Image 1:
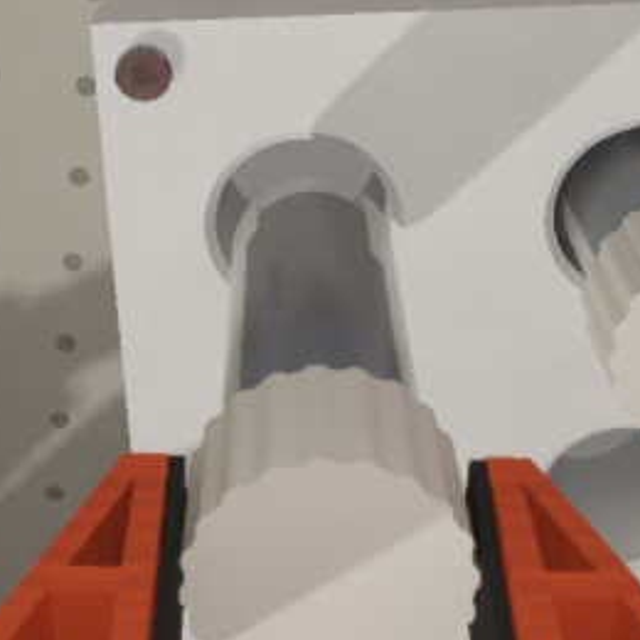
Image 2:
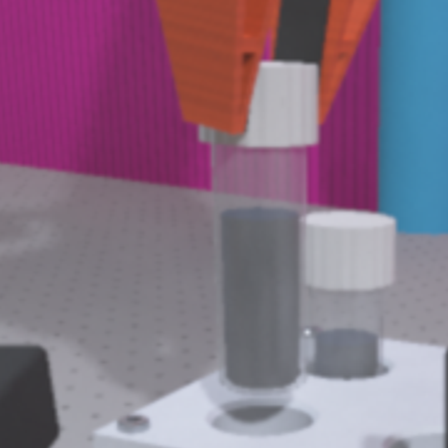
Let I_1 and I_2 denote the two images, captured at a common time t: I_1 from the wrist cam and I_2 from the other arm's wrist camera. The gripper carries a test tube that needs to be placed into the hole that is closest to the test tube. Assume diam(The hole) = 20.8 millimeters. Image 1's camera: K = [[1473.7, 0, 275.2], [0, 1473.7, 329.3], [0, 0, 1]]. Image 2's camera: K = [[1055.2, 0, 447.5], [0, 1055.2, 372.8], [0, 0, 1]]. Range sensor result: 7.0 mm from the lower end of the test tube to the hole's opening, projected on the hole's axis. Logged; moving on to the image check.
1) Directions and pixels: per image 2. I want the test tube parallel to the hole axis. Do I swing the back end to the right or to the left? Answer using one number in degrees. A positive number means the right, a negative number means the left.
0
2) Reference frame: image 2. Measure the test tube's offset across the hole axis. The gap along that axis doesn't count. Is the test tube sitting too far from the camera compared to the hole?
Yes
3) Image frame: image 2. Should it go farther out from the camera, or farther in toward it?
Farther in toward the camera, 1 mm.
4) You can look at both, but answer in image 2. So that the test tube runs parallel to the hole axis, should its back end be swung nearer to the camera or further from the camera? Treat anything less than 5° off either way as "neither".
neither
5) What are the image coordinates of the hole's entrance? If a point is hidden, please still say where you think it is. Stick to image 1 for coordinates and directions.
(303, 227)
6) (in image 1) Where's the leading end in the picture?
(312, 248)
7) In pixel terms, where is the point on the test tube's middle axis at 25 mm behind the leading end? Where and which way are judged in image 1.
(317, 350)
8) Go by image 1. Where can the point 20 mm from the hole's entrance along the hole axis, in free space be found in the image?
(306, 300)
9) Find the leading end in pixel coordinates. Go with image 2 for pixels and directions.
(263, 382)
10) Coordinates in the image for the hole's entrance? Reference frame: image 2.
(262, 416)
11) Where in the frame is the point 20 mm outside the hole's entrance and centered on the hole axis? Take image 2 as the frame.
(261, 323)
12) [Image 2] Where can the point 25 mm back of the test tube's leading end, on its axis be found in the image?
(261, 263)
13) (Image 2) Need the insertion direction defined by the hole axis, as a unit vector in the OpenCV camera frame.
[-0.03, 0.95, 0.30]
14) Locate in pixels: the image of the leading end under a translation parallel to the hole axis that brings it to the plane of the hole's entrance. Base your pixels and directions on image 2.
(264, 414)
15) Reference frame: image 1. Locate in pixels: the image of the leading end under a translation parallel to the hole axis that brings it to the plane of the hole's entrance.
(310, 224)
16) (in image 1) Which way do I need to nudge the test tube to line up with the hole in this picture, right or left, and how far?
Left, 1 mm
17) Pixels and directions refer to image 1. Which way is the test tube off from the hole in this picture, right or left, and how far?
Right, 1 mm
